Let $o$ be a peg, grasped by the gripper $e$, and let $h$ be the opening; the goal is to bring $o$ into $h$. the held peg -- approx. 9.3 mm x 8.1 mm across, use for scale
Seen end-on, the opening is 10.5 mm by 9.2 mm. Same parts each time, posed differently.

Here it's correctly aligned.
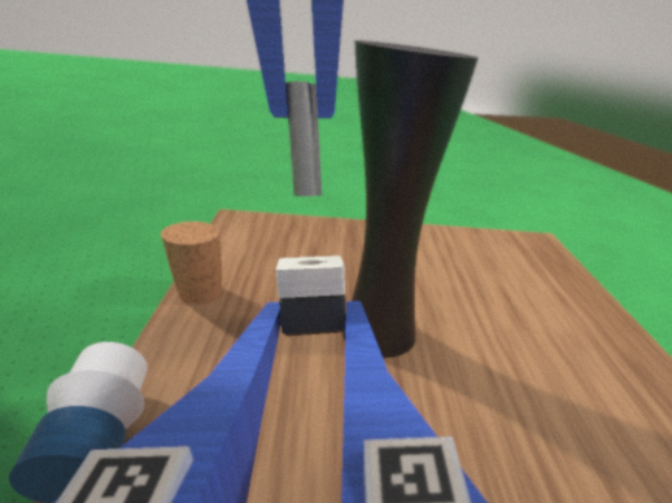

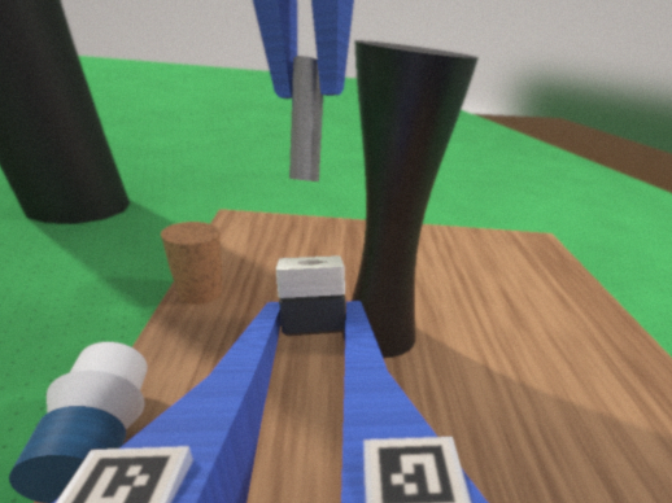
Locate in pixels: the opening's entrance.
[310, 262]

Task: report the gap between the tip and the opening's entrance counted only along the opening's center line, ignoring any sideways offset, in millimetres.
28

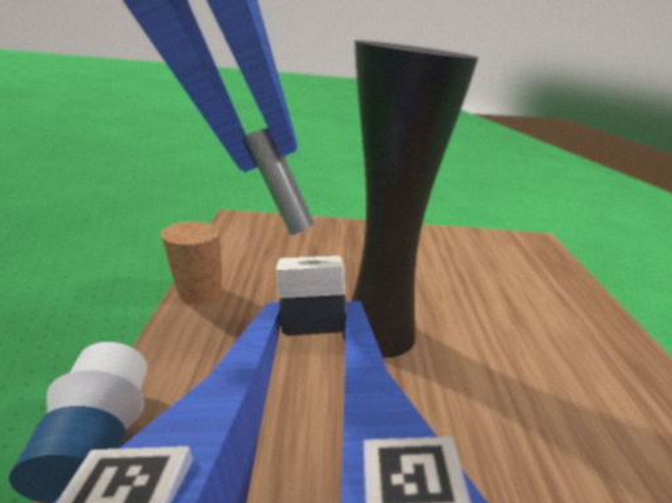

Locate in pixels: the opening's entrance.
[310, 262]

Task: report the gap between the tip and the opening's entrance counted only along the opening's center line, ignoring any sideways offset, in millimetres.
11

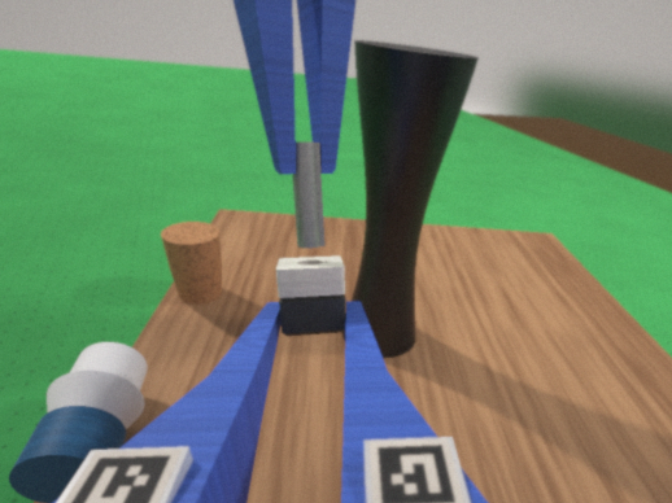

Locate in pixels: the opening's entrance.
[310, 262]

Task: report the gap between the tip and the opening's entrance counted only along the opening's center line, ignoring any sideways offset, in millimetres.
6

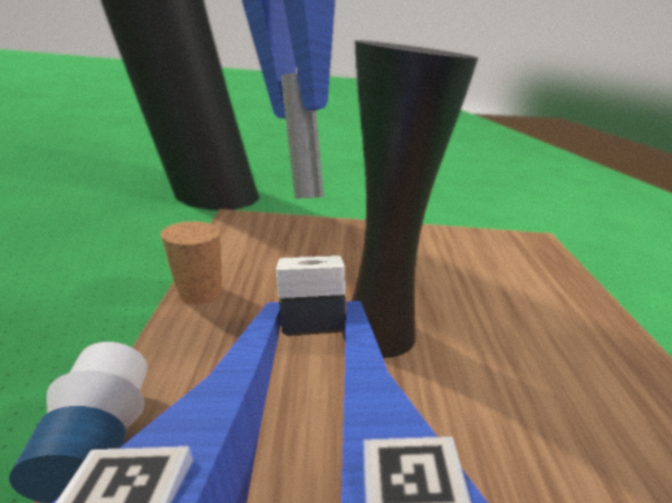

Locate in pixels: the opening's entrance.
[310, 262]

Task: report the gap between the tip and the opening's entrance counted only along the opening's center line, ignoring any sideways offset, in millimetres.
23
